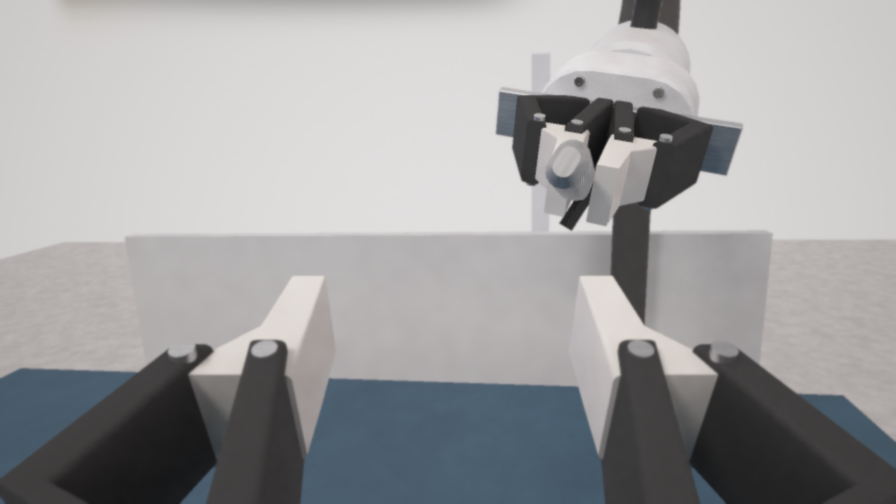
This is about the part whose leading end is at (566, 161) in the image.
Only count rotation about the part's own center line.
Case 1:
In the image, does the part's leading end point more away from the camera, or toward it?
Toward

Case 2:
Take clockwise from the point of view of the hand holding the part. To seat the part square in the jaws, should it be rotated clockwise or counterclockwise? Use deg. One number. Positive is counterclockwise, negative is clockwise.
-19
